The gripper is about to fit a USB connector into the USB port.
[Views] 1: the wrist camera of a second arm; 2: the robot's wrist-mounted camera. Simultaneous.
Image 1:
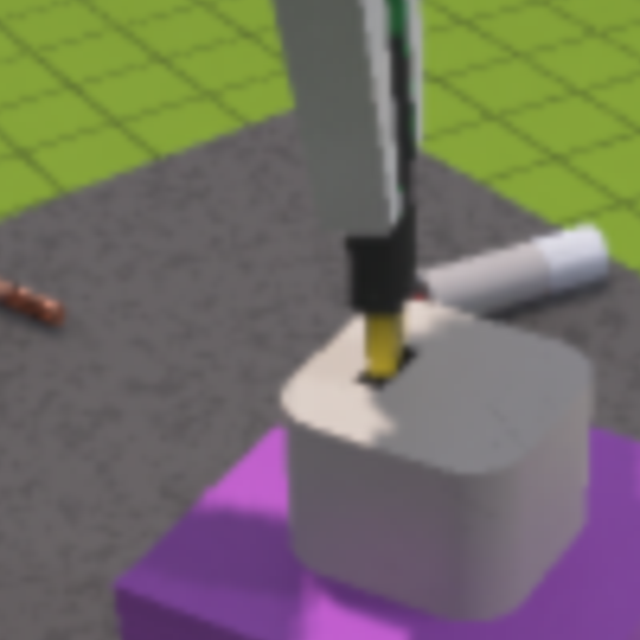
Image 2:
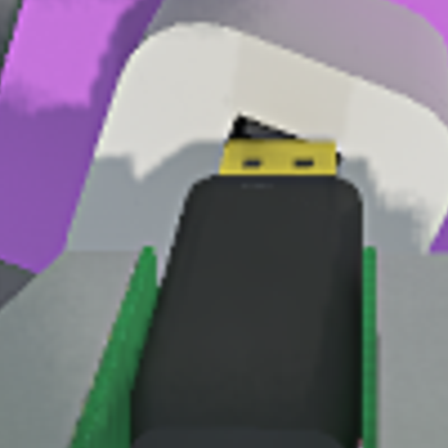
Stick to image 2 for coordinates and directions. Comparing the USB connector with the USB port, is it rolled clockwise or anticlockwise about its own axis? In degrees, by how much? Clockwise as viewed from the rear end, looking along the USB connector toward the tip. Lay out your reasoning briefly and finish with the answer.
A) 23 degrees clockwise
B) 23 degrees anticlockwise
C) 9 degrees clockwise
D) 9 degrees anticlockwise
Across its tip, its midline runs from (226, 160) to (337, 159)
Matched to the USB port, that would run from (229, 140) to (333, 179)
So it's rolled about 23° anticlockwise
Answer: B

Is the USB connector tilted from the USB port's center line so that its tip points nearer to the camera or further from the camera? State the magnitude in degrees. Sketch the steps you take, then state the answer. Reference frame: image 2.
Tip at (281, 159)
30 mm back along its center line: (260, 309)
If it were straight, that would be at (249, 316)
The difference has a component of 9.3 px nearer to the camera
At about 9.53 px/mm, that's 9.3 / 9.53 = 1.0 mm
Its rear end leans asin(1.0 / 30) = 2° that way, so its tip points further from the camera
Answer: Further, 2 degrees

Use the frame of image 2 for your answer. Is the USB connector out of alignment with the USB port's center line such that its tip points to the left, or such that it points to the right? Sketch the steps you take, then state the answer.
Tip at (281, 159)
30 mm back along its center line: (260, 309)
If it were straight, that would be at (249, 316)
The difference has a component of 9.6 px to the right
At about 11.65 px/mm, that's 9.6 / 11.65 = 0.8 mm
Its rear end leans asin(0.8 / 30) = 2° that way, so its tip points to the left
Answer: Left

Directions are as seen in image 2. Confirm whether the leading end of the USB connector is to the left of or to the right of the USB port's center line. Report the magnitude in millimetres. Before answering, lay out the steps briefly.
Tip at (281, 159), USB port at (283, 153)
Gap along the axis ≈ 1.8 mm
Pushed straight in, it lands at (283, 152)
Its miss has a component of 0.1 px to the right
Scale that way ≈ 9.13 px/mm
Offset = 0.1 / 9.13 = 0.0 mm
Answer: 0.0 mm
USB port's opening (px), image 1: (387, 366)
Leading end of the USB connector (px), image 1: (386, 356)
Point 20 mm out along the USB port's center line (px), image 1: (385, 256)
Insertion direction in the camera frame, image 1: [-0.04, 0.75, 0.66]
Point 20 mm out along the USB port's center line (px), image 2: (263, 247)
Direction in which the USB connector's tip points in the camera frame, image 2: [0.00, -0.43, 0.90]
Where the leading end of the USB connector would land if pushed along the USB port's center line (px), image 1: (387, 366)
